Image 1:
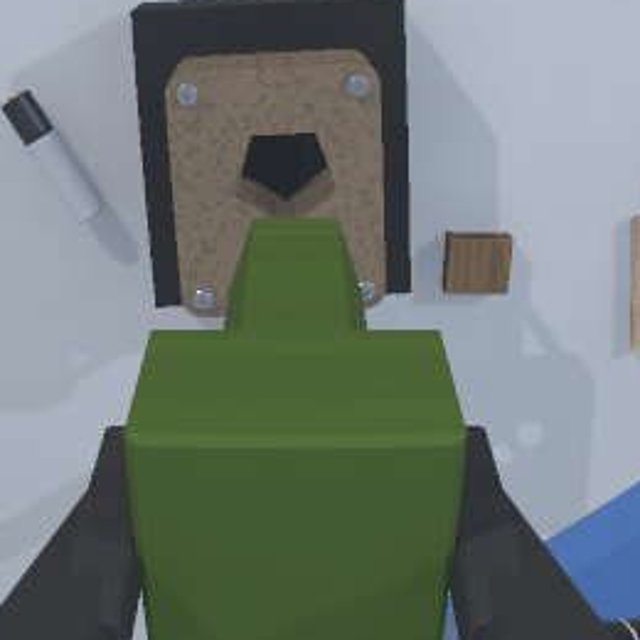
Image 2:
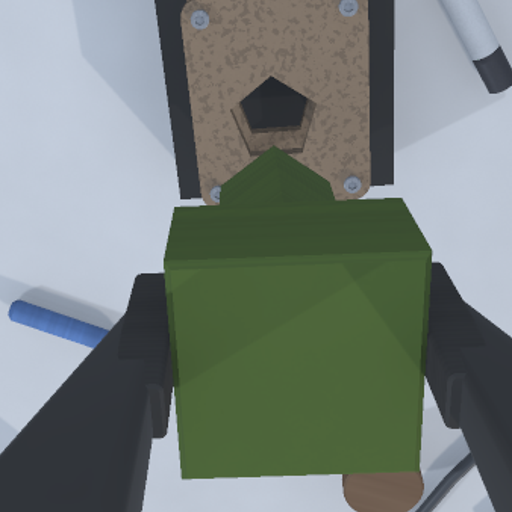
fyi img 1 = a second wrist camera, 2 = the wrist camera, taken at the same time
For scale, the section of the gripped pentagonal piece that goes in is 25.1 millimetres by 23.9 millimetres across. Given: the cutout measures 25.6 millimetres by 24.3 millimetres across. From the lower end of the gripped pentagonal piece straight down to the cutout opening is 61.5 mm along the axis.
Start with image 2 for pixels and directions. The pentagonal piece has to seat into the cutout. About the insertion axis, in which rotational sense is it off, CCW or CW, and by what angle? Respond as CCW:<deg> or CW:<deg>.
CW:3

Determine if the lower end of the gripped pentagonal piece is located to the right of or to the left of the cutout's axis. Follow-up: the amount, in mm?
0.2 mm left

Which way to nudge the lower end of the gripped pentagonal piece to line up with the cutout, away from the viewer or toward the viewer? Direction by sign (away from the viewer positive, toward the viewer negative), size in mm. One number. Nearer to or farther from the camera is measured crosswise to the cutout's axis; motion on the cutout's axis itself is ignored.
1.2

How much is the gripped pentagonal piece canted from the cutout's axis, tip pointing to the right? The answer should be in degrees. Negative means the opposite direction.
-2

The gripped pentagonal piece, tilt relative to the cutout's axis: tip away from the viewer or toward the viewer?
Away

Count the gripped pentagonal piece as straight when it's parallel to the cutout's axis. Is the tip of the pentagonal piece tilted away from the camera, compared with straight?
Yes
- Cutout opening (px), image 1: (285, 177)
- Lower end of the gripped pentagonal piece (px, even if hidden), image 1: (295, 267)
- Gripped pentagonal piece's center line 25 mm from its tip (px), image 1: (295, 332)
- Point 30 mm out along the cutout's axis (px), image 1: (289, 212)
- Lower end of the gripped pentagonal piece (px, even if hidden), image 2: (274, 199)
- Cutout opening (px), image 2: (274, 120)
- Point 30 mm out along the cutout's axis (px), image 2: (274, 156)
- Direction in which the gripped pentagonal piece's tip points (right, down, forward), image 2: [0.01, -0.41, 0.91]
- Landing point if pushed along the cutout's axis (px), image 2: (273, 116)
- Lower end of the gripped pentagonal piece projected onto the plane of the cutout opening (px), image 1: (286, 181)
